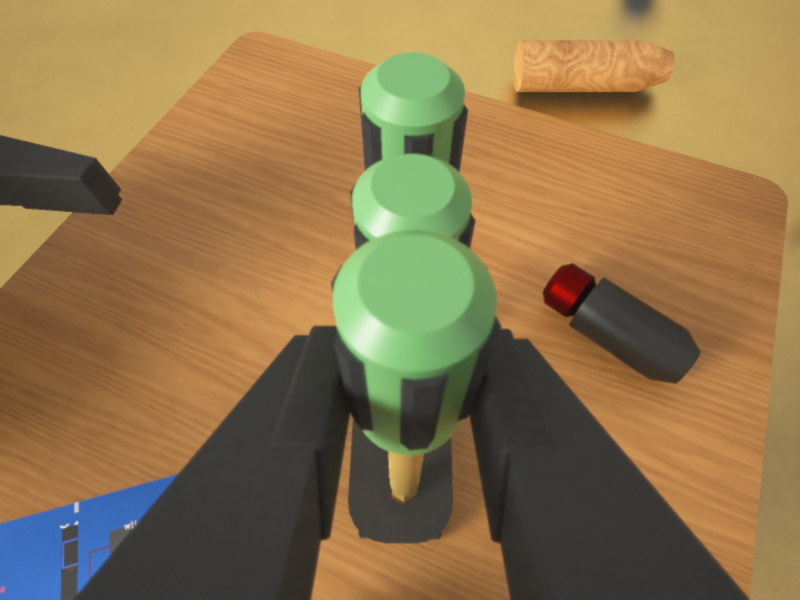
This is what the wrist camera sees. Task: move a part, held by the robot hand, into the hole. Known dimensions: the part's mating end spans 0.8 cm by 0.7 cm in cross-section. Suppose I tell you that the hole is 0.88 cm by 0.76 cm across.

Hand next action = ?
It's lined up and straight, so push it straight in.
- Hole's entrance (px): (404, 489)
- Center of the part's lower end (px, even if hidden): (404, 487)
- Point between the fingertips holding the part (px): (410, 365)
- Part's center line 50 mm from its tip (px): (406, 440)
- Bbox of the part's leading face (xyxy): [393, 476, 414, 499]
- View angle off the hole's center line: 10°
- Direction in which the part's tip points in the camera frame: [-0.01, 0.50, 0.87]
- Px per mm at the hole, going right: 3.4

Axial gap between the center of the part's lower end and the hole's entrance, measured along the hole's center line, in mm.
Unclear when looking along the axis: roughly 0 to 15 mm. A look from the side would settle it.
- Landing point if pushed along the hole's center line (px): (404, 489)
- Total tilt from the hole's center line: 0°
